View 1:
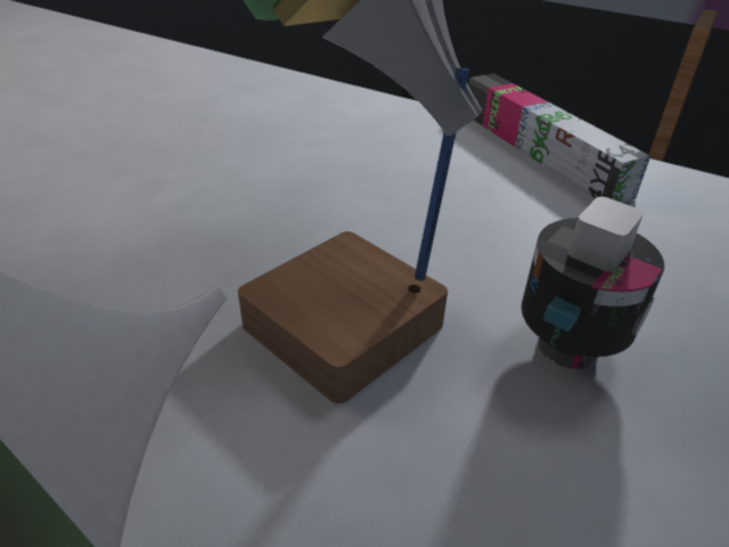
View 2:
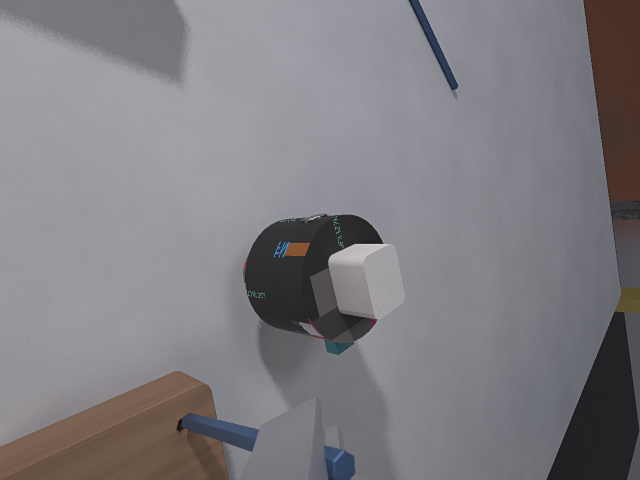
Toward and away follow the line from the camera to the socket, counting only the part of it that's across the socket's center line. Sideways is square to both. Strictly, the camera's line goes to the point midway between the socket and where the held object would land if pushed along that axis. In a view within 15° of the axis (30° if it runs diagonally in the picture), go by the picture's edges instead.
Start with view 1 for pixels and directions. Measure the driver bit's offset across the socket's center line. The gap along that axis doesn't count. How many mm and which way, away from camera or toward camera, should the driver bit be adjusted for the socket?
2 mm toward the camera.

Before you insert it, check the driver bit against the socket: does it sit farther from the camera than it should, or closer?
Farther

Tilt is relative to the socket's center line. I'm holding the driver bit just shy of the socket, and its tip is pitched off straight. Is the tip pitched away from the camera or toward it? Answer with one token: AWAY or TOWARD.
TOWARD

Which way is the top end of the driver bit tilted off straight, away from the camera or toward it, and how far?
Away from the camera, 15 degrees

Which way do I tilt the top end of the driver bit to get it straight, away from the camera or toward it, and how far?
Toward the camera, 15 degrees

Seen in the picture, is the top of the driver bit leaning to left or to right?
right

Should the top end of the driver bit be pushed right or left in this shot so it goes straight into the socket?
Left.

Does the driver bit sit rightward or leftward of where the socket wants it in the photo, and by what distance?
Rightward, 2 mm

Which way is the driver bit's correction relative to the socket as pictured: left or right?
Left

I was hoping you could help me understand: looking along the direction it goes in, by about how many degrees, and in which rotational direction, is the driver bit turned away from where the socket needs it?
11° counterclockwise

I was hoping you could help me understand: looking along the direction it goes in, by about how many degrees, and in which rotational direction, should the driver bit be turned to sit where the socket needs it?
11° clockwise
